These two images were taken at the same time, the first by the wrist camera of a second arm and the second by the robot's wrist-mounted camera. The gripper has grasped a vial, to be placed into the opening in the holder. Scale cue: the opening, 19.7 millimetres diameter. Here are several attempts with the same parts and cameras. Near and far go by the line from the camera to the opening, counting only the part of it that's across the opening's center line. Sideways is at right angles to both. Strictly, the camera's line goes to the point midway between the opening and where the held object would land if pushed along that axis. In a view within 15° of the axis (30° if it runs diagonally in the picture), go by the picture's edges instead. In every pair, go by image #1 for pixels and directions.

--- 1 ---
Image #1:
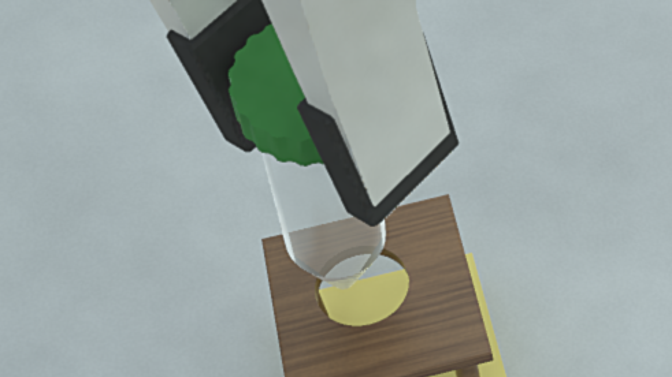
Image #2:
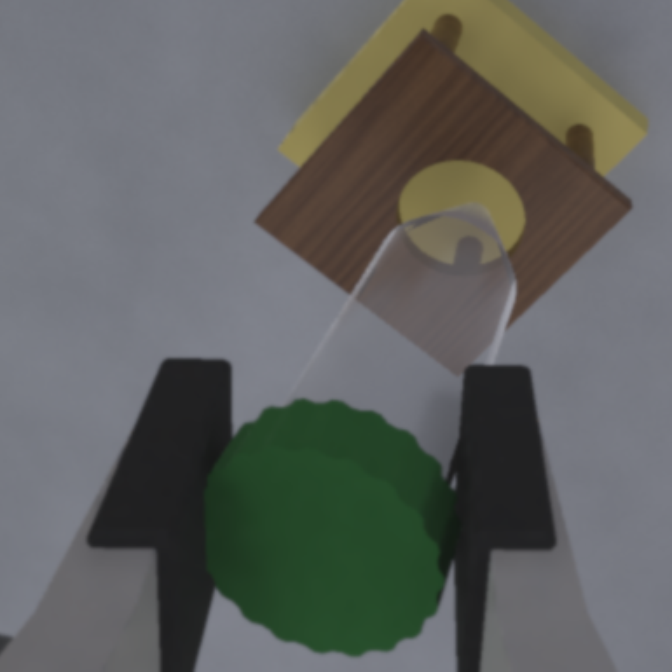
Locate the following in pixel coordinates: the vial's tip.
[343, 279]

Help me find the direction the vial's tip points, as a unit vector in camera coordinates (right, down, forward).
[-0.05, 0.40, 0.91]

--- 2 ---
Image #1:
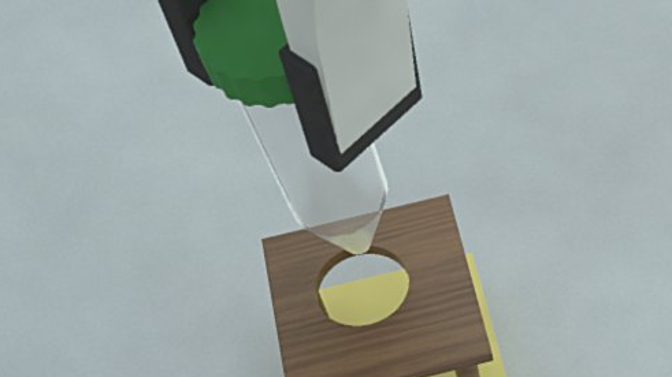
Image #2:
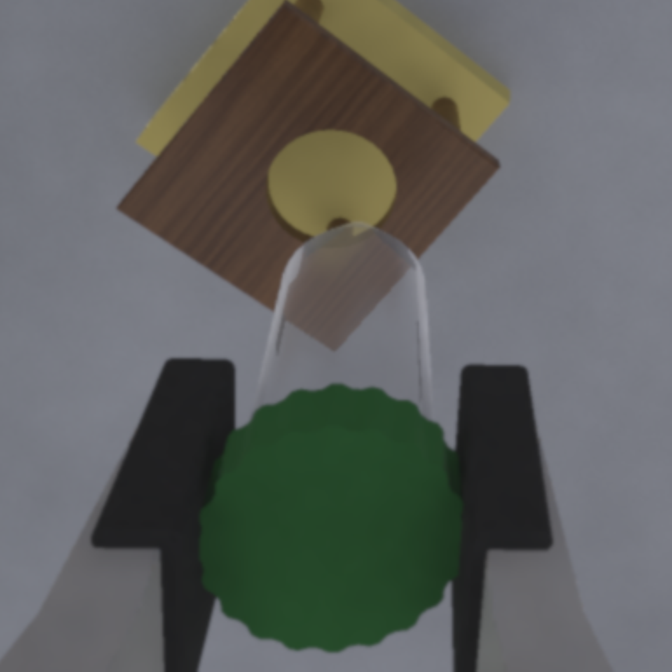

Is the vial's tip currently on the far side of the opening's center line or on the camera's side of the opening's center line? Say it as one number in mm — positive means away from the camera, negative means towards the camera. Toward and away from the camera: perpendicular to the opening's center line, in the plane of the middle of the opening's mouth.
6

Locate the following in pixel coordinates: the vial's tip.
[359, 244]

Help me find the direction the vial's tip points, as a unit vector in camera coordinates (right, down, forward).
[0.11, 0.44, 0.89]

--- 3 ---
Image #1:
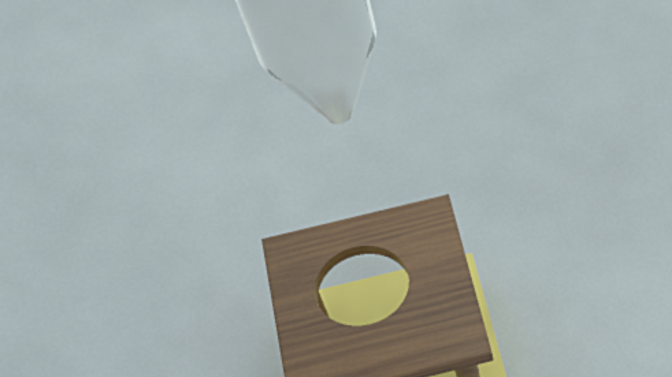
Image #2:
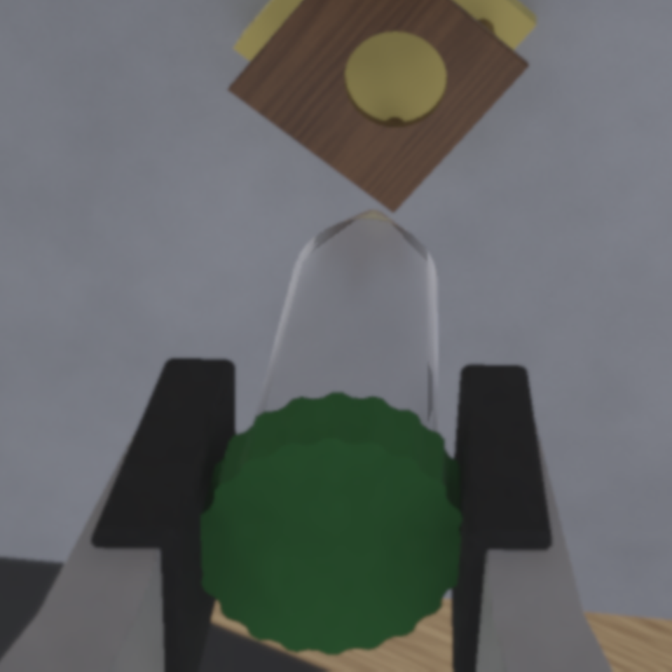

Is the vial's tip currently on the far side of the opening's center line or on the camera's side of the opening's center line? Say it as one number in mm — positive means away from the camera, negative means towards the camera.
2

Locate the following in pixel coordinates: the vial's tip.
[339, 113]

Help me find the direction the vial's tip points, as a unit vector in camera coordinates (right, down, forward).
[0.08, 0.46, 0.89]

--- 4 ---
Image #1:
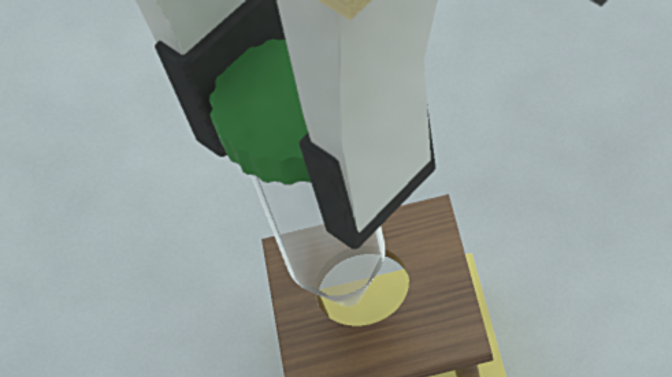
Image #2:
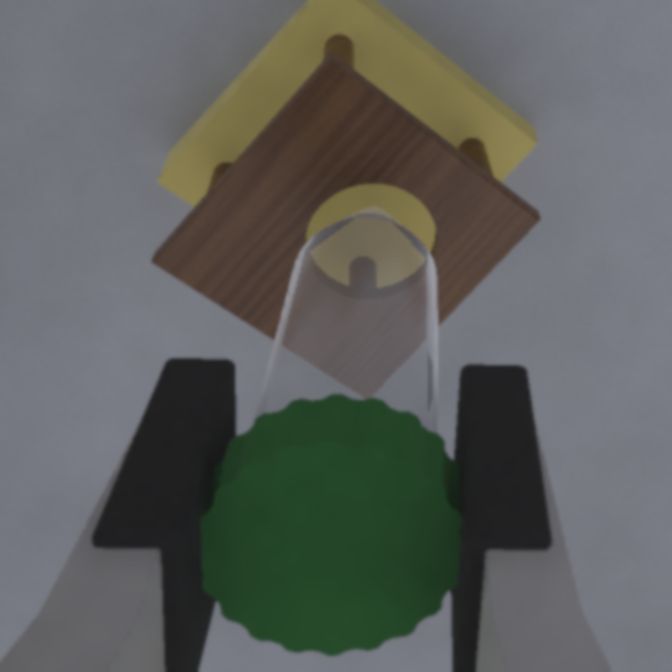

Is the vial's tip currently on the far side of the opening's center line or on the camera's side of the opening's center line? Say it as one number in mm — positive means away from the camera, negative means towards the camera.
-2

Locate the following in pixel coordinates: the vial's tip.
[349, 296]

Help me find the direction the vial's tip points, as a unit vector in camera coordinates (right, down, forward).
[0.02, 0.41, 0.91]

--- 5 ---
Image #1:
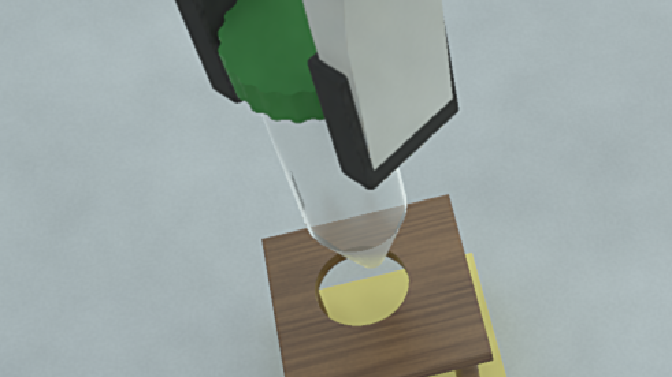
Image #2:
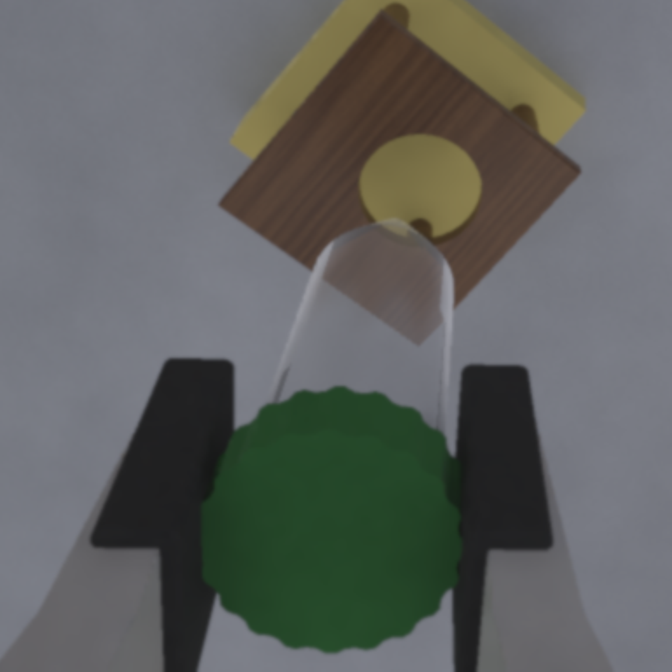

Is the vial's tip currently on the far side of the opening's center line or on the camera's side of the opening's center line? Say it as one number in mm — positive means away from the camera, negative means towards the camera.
-2

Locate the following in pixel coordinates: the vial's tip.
[371, 258]

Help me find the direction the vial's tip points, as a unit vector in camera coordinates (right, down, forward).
[0.06, 0.43, 0.90]
